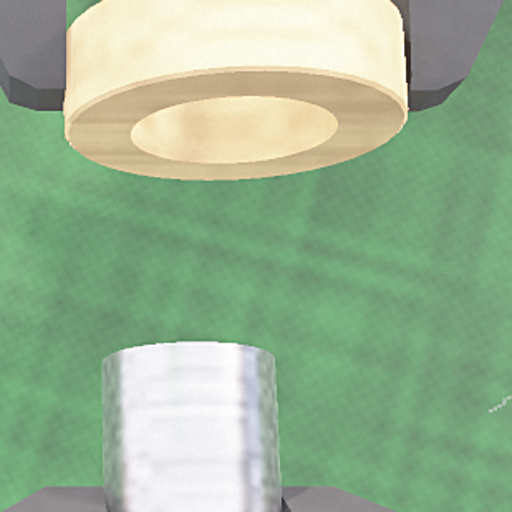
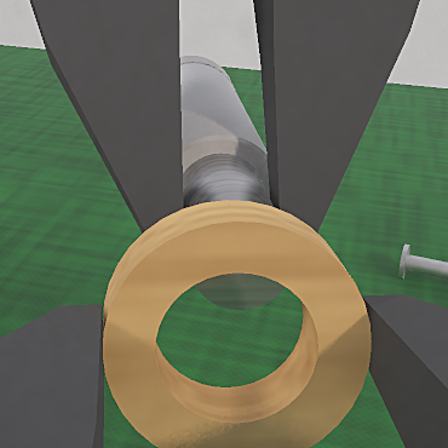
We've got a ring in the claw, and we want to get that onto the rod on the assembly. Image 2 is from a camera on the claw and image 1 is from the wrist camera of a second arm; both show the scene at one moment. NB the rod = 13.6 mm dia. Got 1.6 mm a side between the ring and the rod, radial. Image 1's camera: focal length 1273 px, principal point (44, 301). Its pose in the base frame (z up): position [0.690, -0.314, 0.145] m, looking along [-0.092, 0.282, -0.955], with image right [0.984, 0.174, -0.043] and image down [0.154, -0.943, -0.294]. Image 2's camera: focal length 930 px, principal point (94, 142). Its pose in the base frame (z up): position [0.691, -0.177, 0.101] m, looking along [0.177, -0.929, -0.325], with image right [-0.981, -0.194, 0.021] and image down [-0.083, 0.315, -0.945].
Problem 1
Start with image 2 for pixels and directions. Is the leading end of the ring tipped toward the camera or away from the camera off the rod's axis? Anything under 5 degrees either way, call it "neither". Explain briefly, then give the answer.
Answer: If it were straight, the ring would be seen about 28° from end-on
It's seen about 25° from end-on
Its rear end leans 28 - 25 = 3° toward the camera, so its leading end points away from the camera
Final answer: neither
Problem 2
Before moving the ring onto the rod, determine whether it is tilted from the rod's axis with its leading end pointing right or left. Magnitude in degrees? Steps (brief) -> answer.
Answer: Leading end at (227, 318)
10 mm back along its center line: (239, 359)
If it were straight, that would be at (238, 365)
The difference has a component of 2.2 px right
At about 9.98 px/mm, that's 2.2 / 9.98 = 0.2 mm
Its rear end leans asin(0.2 / 10) = 1° that way, so its leading end points left
Final answer: 1 degree left
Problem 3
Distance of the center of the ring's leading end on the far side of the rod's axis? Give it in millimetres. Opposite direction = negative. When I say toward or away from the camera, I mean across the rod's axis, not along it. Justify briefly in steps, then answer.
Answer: Image 2: leading end at (227, 318), rod at (241, 262)
Image 1: leading end at (233, 132), rod at (187, 361)
Let g be the gap along the axis, d the offset away from image 2's camera, and s the offset to the right in image 2
s ≈ -3.5 mm
In image 2 it looks 5.4 mm out along the axis: 0.43 g + 0.9 d + 0.03 s = 5.4
In image 1 it looks 18.6 mm out along the axis: 0.98 g - 0.19 d + 0.08 s = 18.6
Solving: g = 18.7 mm, d = -2.8 mm
Final answer: -2.8
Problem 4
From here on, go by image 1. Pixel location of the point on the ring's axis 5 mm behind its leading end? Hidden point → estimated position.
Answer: (231, 74)
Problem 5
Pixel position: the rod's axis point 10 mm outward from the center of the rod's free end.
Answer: (184, 241)
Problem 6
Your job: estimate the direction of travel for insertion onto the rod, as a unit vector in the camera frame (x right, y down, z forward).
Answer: [0.00, 0.97, -0.26]
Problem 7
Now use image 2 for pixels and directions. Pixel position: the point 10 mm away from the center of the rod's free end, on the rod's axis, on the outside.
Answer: (252, 297)
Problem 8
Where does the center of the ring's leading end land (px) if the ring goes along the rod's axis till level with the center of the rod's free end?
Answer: (210, 250)
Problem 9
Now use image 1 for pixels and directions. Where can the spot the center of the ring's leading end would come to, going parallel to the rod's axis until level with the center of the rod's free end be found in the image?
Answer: (242, 356)
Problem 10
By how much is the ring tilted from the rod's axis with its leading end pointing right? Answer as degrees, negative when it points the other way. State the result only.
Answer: 0
